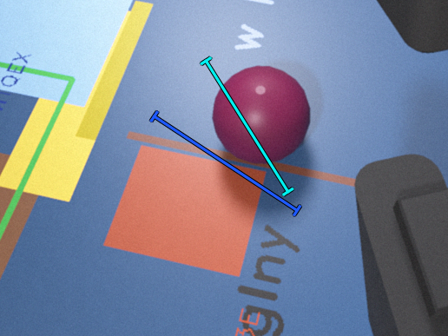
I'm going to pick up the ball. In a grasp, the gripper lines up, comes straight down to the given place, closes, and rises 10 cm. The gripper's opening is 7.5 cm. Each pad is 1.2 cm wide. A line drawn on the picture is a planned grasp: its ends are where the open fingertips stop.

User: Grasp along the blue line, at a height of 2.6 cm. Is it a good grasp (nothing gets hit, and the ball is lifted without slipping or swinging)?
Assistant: No
